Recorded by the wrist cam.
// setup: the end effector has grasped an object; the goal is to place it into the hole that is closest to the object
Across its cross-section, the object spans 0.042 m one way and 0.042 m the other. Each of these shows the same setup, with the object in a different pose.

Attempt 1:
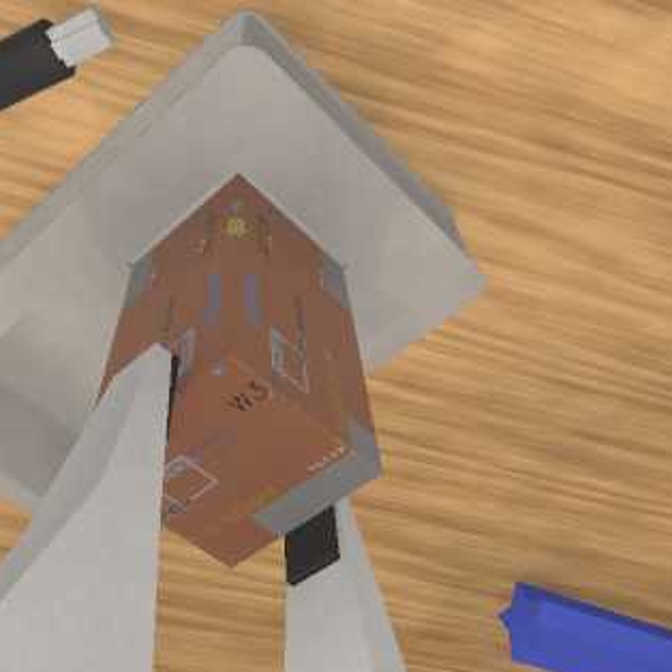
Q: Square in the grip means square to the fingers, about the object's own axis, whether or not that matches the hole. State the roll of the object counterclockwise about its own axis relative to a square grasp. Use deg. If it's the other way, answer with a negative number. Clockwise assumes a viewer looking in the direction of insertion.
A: 0.0
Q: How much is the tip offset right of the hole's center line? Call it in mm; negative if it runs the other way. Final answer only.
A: 0.0
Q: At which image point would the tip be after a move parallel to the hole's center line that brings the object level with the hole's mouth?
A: x=238, y=264
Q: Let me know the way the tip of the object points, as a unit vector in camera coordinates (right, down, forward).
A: [0.00, -0.47, 0.89]

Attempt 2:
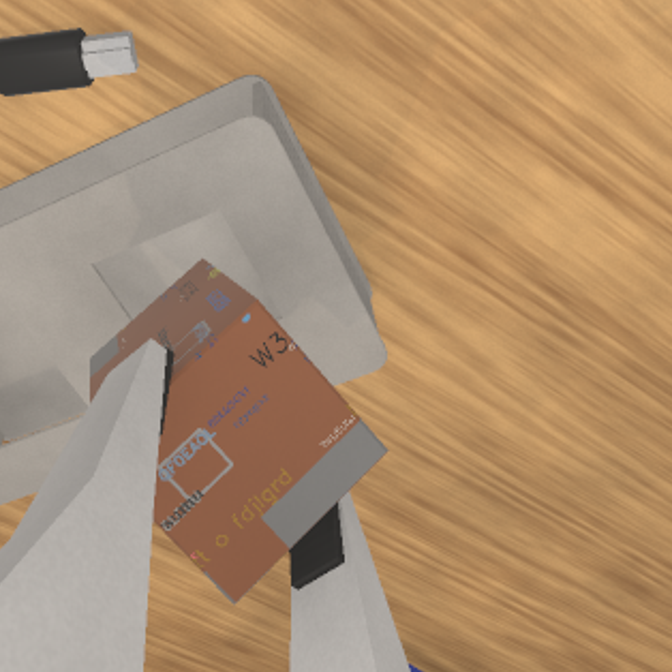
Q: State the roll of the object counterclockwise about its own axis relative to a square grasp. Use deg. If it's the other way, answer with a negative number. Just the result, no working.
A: -9.0
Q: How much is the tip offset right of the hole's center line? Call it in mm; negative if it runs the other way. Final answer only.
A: 4.2
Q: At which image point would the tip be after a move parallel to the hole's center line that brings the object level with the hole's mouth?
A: x=200, y=306
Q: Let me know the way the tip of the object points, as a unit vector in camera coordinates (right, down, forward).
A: [-0.22, -0.02, 0.98]
